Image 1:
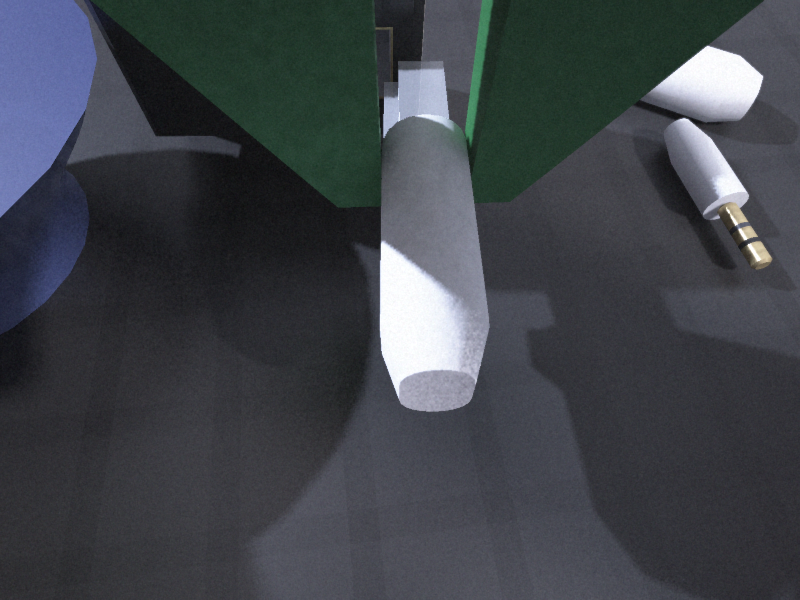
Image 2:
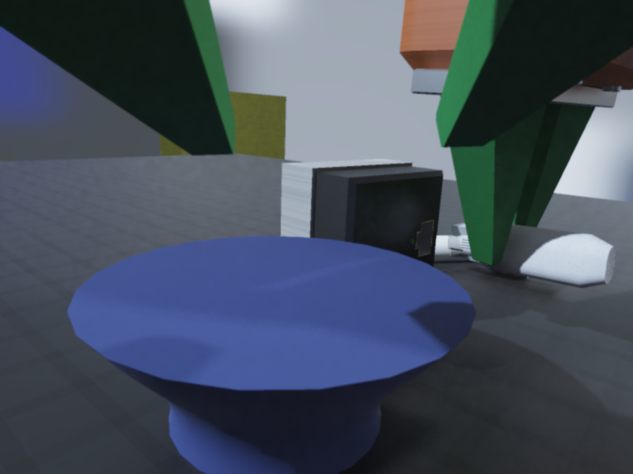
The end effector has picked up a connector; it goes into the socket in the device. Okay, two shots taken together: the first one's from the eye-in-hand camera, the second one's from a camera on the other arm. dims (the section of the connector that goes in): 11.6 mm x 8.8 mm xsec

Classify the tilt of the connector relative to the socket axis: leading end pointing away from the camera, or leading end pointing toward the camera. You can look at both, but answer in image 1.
away

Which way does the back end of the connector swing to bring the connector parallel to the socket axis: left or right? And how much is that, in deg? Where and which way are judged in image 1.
right, 1°

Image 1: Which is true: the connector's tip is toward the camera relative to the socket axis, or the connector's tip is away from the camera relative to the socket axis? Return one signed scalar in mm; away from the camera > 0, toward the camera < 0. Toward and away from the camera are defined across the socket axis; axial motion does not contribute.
0.2

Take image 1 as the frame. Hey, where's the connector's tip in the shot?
[419, 95]

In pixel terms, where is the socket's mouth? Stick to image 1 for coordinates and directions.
[368, 65]

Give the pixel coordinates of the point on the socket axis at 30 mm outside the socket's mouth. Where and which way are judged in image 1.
[368, 208]

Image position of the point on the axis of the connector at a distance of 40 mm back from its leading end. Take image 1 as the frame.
[431, 312]

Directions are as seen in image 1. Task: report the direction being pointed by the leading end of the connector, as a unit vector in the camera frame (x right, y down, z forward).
[-0.01, -0.84, 0.55]

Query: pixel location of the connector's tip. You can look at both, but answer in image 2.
[455, 239]

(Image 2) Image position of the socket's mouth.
[426, 238]

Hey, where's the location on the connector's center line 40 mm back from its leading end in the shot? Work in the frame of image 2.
[573, 259]

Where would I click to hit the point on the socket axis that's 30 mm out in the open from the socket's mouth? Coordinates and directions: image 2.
[505, 258]

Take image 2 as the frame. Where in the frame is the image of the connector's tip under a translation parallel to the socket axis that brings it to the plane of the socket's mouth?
[438, 235]

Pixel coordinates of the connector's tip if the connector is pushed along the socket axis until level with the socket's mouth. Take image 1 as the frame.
[417, 64]

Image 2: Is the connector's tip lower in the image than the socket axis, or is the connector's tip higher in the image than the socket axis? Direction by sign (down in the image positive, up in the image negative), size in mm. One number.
-2.2

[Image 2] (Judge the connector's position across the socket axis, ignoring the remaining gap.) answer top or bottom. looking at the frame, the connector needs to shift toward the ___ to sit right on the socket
bottom
